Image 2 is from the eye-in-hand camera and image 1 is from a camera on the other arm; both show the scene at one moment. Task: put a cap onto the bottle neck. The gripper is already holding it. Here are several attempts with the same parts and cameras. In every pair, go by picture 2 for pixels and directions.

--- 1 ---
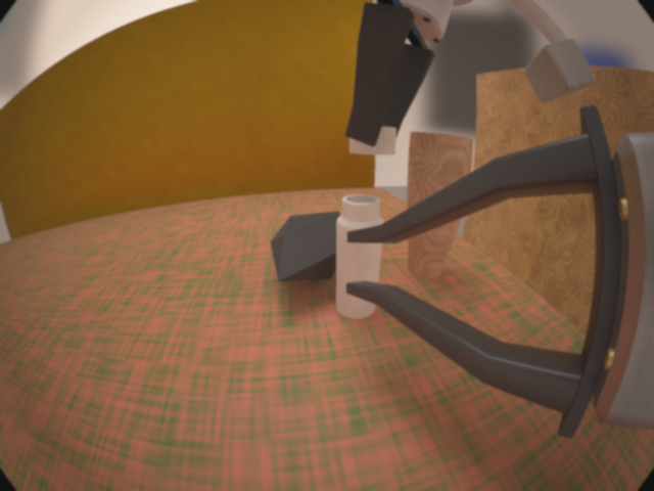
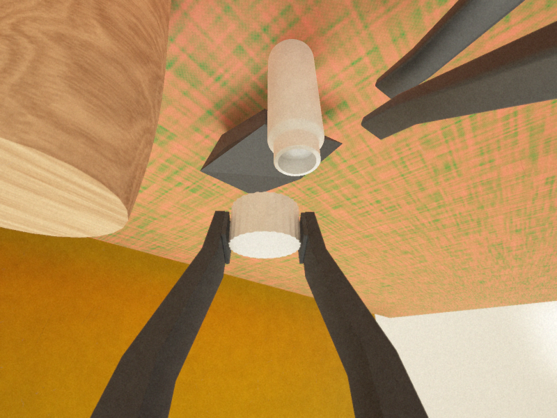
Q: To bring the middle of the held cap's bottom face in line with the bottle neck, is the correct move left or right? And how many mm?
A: right, 16.5 mm

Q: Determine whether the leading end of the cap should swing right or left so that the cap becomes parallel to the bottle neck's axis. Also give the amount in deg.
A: 0 degrees

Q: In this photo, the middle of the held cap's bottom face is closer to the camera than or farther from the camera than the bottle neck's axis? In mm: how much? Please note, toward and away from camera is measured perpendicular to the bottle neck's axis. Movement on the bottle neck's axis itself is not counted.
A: closer, 1.5 mm
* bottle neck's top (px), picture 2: [297, 162]

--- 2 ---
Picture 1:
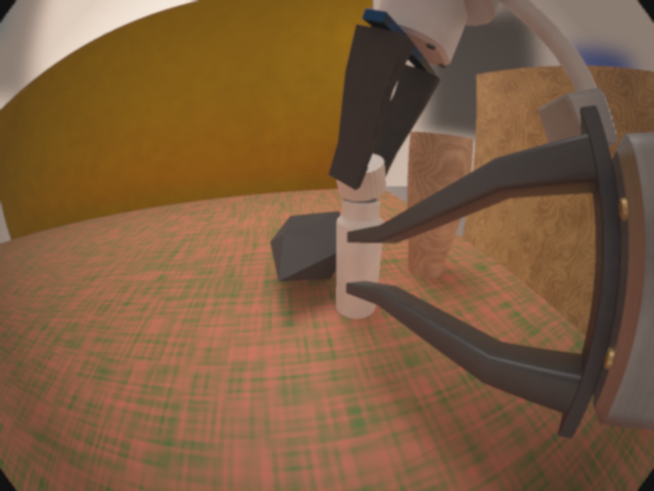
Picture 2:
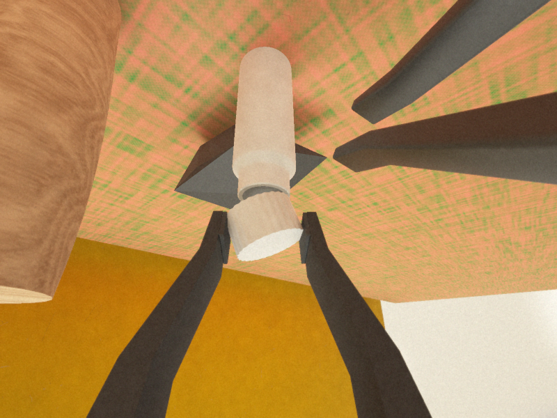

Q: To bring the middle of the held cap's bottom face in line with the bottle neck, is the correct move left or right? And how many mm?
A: right, 2.7 mm

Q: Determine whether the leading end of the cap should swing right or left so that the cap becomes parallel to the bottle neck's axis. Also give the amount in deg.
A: right, 21 degrees

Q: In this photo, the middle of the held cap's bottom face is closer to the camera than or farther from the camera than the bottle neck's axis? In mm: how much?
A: farther, 0.6 mm
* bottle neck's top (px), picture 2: [264, 197]

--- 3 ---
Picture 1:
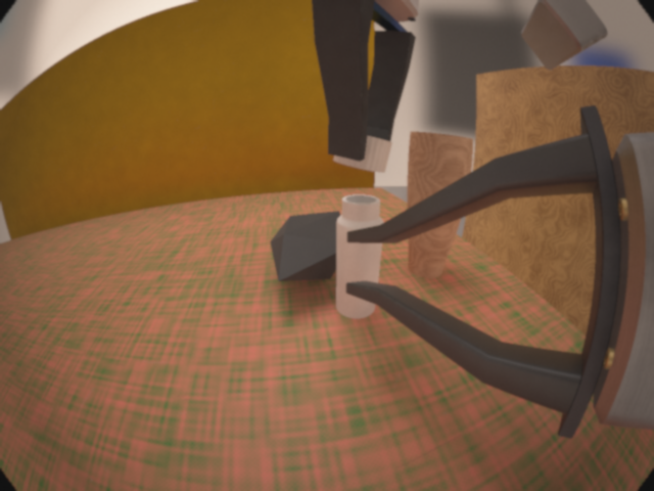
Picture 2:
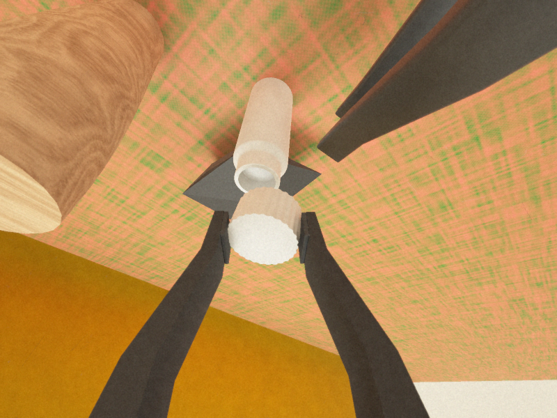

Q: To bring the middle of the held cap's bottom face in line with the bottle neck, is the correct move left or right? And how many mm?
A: left, 9.0 mm

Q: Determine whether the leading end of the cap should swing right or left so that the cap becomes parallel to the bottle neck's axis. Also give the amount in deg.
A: left, 7 degrees

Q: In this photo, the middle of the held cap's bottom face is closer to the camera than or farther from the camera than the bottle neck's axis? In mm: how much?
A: closer, 3.7 mm
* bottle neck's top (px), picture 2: [257, 181]

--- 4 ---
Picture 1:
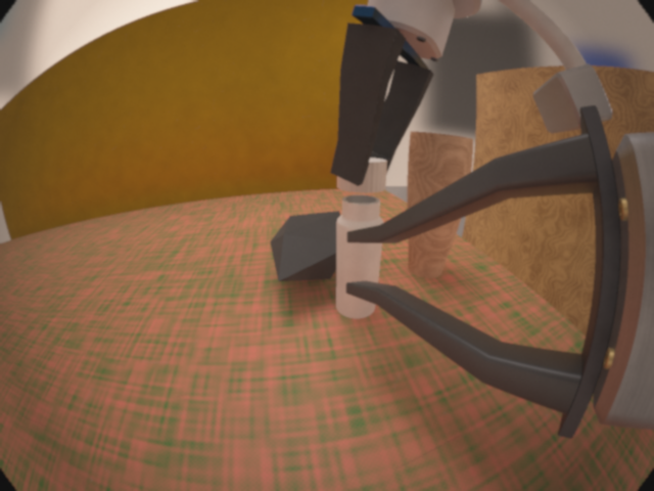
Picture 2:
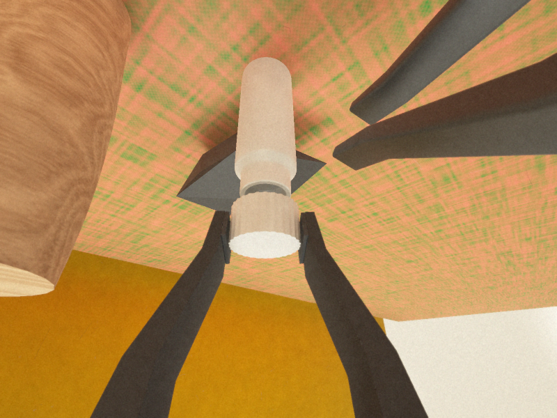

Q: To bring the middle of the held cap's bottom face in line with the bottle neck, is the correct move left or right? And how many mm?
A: 0.0 mm

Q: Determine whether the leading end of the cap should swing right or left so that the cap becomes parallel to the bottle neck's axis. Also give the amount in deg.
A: 0 degrees

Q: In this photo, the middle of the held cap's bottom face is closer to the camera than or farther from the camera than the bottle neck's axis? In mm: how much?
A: 0.0 mm
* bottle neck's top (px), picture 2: [265, 195]

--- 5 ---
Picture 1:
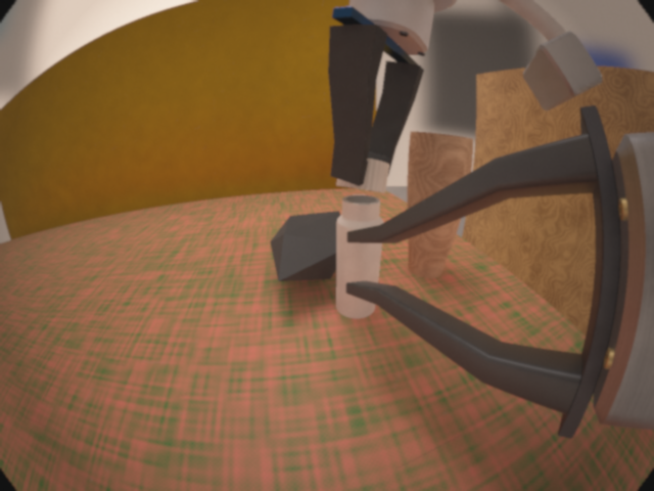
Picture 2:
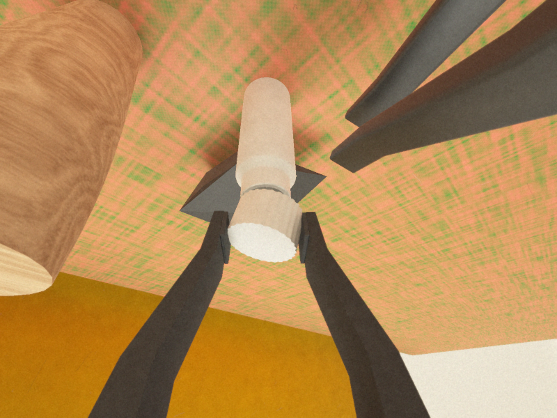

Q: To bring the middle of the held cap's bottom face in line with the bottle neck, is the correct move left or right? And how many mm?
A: left, 2.7 mm

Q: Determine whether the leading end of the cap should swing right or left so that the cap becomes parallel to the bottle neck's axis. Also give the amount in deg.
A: left, 14 degrees

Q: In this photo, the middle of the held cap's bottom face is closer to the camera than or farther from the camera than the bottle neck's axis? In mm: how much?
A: closer, 1.0 mm
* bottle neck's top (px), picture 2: [265, 200]

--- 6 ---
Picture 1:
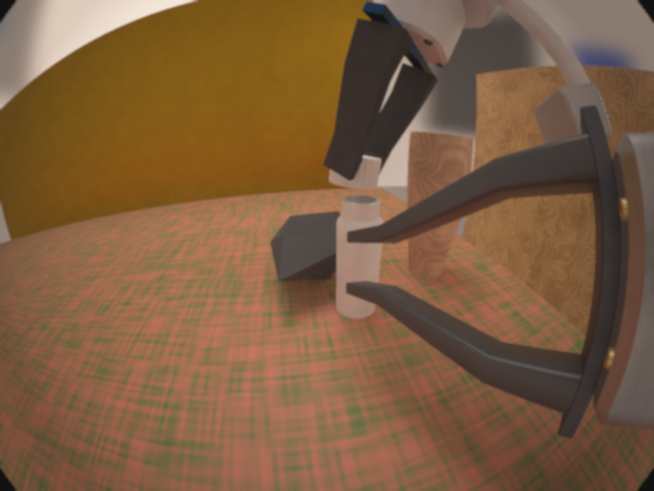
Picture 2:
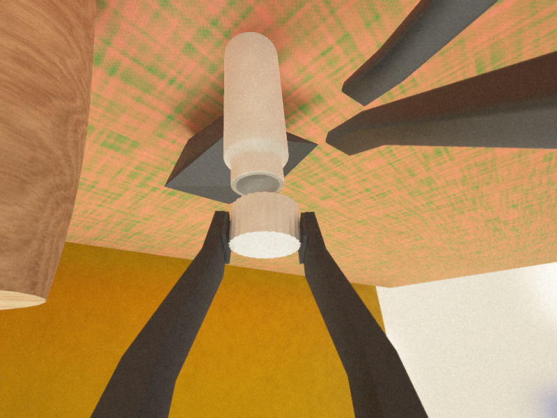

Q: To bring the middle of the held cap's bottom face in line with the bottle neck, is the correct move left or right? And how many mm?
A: left, 2.9 mm

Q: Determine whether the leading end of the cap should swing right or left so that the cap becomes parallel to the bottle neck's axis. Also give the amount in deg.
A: left, 4 degrees

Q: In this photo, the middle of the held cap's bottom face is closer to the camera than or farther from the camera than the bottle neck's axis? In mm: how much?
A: farther, 4.8 mm
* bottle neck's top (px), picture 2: [257, 186]
